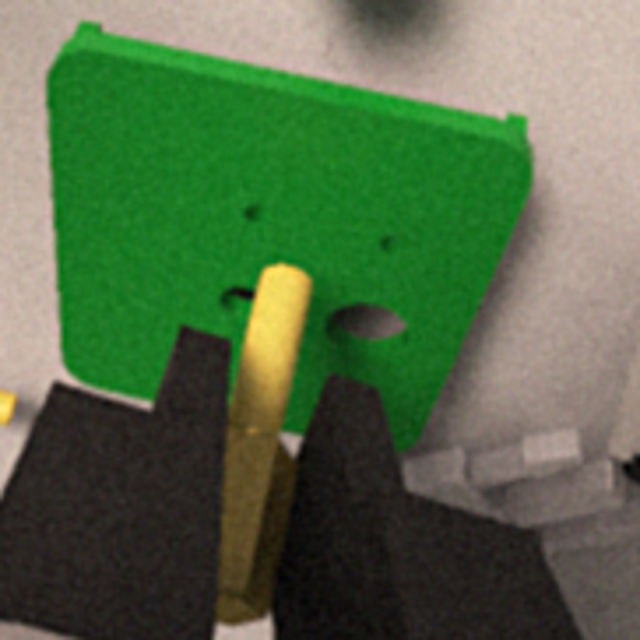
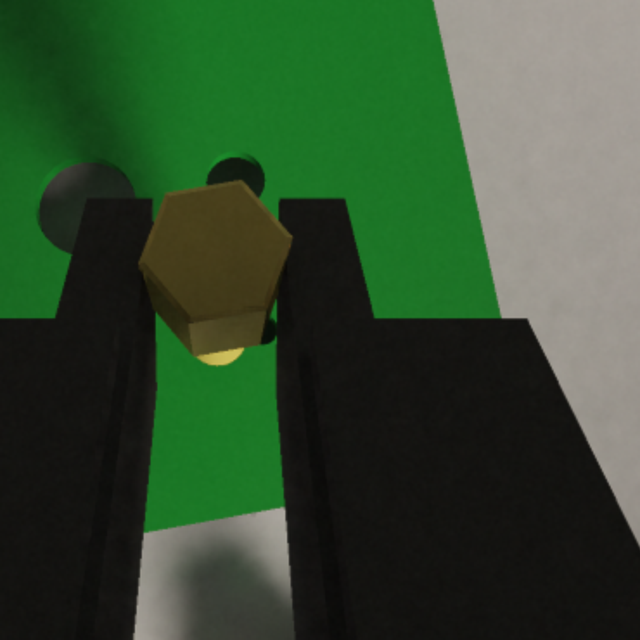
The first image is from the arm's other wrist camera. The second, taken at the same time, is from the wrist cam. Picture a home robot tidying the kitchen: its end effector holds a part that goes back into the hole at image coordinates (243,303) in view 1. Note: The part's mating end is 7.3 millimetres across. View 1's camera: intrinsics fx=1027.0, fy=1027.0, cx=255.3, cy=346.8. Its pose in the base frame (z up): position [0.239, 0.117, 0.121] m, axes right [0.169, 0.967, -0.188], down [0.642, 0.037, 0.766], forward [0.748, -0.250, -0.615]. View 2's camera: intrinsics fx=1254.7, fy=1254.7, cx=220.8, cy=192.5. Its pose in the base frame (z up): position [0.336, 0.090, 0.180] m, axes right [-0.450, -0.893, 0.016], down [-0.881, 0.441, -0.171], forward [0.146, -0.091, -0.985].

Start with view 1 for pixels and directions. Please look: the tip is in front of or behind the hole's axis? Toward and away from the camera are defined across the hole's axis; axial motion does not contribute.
in front
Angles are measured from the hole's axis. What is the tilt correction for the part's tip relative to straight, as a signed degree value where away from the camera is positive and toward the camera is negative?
+6°
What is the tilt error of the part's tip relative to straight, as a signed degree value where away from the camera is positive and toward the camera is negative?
-6°
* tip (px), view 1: (286, 282)
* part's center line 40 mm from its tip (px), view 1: (225, 542)
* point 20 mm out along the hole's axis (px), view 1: (217, 399)
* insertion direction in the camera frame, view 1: [0.19, -0.77, 0.61]
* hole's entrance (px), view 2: (235, 180)
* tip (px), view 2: (217, 336)
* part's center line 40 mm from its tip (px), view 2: (216, 269)
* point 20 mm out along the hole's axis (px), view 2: (240, 150)
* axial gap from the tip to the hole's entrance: 12 mm
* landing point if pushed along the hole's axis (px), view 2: (216, 341)
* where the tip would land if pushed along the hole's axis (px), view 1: (300, 222)
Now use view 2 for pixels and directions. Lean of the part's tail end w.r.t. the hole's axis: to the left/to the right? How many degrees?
left, 1°
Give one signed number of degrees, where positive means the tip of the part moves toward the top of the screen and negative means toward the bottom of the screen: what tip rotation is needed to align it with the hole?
6
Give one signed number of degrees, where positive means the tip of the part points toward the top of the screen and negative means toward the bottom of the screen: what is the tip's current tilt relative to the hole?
-6
